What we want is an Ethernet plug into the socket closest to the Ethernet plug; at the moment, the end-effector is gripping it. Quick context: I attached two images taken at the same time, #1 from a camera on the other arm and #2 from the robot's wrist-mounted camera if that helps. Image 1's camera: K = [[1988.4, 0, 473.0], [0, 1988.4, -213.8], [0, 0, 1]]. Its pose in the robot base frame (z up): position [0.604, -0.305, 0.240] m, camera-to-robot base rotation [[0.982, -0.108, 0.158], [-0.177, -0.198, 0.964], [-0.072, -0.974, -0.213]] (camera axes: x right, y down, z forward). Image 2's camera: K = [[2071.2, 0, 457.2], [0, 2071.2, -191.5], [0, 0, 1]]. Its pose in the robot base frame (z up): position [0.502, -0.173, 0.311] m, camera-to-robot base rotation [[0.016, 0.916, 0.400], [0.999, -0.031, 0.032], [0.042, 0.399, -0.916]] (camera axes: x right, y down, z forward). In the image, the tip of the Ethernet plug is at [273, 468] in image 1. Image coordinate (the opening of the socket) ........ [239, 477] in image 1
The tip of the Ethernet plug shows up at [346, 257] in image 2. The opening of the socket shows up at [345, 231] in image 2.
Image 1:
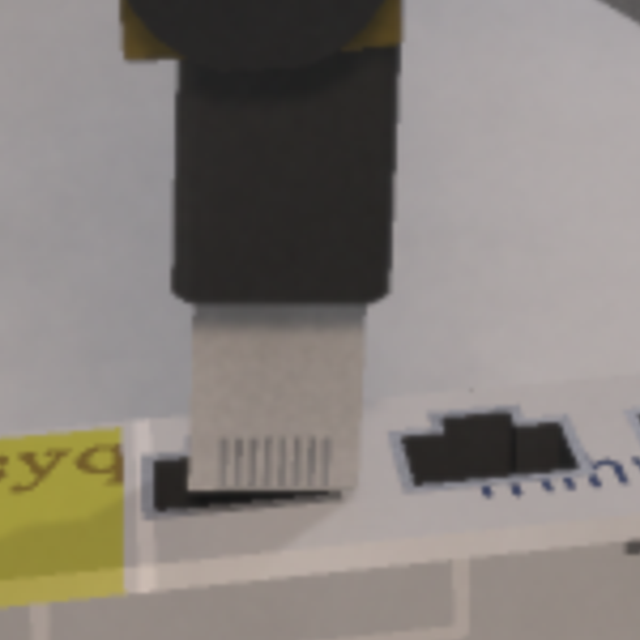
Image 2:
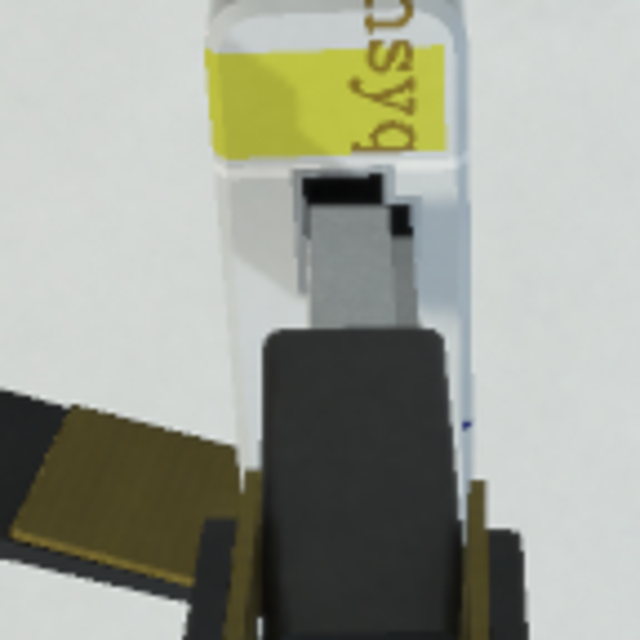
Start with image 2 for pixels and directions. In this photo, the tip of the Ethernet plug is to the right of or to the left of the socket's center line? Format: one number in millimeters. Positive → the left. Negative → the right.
0.0
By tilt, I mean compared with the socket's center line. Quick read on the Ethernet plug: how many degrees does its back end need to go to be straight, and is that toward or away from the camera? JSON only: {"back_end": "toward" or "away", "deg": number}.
{"back_end": "toward", "deg": 3}
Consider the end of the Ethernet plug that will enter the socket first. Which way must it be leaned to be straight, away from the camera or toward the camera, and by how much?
Away from the camera, 3°
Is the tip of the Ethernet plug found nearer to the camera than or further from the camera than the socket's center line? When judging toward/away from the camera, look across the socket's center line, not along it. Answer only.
further
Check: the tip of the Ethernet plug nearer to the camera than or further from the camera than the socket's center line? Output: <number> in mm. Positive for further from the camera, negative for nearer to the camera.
2.4
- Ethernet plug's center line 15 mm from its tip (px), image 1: [280, 265]
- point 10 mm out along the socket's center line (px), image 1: [235, 345]
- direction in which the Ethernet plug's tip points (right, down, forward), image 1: [-0.05, 0.99, 0.16]
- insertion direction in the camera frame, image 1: [0.00, 0.98, 0.19]
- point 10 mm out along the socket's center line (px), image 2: [346, 311]
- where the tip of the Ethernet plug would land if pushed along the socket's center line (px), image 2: [346, 253]
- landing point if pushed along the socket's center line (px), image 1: [273, 474]
